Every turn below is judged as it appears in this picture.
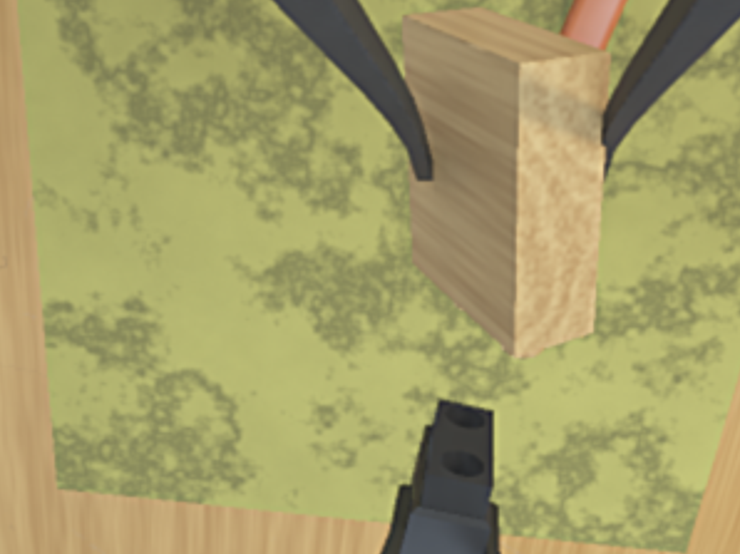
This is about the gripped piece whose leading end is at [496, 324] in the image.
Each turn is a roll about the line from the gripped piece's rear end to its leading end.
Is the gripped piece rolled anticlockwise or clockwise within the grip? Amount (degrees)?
32° anticlockwise

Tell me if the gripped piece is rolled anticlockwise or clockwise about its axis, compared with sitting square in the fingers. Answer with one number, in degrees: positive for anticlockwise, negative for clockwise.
32
